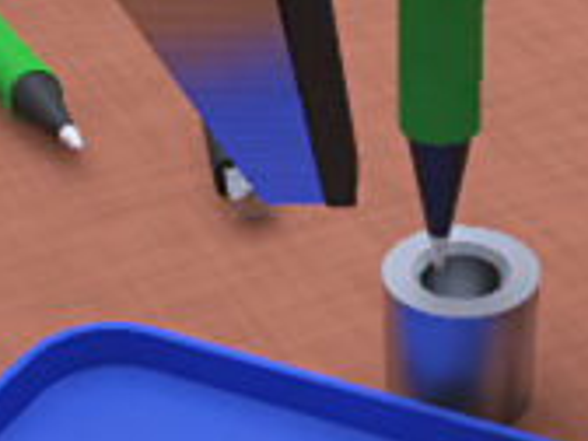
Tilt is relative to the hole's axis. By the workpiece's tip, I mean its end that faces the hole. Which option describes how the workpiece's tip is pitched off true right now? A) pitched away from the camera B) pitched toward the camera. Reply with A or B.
B
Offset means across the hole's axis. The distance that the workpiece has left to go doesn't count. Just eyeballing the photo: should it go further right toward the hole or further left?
It should go further right.
